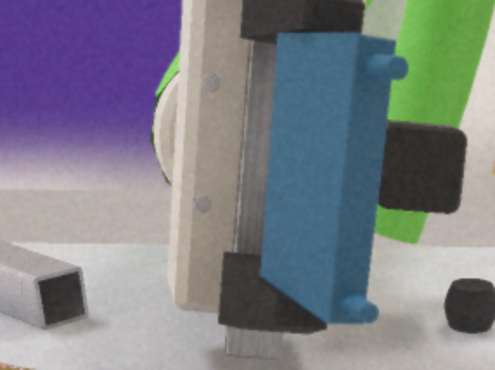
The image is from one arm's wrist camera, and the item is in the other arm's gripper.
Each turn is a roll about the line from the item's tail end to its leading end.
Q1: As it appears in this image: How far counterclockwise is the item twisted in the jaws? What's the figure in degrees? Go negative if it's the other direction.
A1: +1.6
